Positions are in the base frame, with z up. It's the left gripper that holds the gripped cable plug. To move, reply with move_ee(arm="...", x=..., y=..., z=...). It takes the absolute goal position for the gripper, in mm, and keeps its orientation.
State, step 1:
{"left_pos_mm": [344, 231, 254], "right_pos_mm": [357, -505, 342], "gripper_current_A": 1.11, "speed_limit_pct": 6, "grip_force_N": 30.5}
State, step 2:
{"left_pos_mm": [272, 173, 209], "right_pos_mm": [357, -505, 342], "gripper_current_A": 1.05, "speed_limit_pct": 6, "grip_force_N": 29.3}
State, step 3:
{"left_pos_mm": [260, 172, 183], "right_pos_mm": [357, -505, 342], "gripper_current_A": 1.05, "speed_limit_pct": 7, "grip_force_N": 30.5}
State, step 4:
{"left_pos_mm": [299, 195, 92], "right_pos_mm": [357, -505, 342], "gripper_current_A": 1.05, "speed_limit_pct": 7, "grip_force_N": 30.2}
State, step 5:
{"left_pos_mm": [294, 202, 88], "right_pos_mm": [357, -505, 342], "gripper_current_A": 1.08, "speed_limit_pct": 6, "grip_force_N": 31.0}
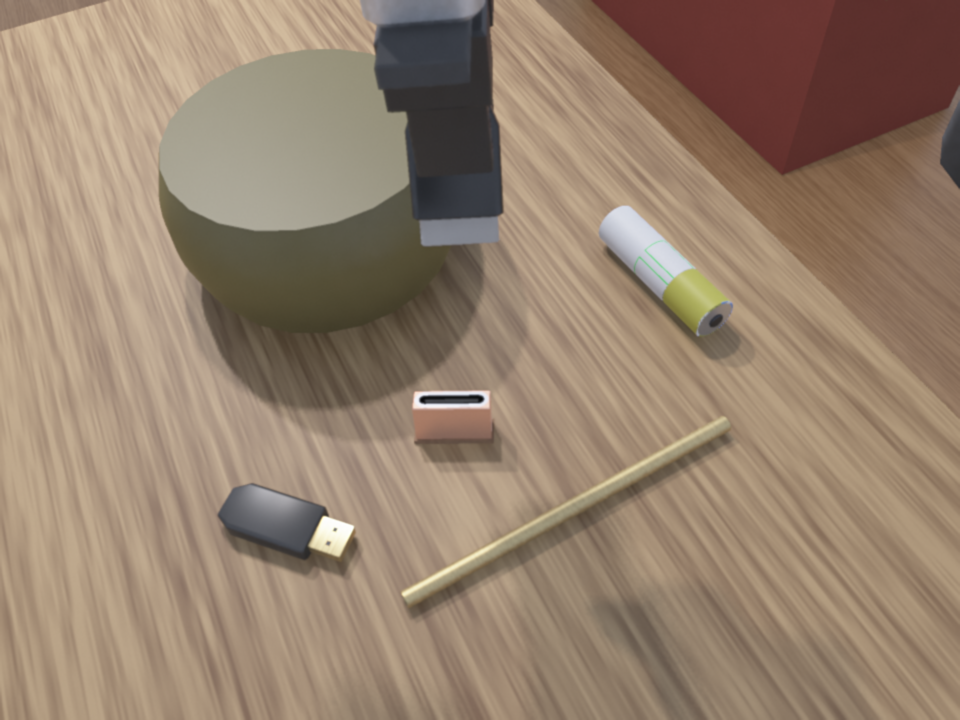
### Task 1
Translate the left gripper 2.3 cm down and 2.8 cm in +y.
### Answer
move_ee(arm="left", x=294, y=230, z=65)
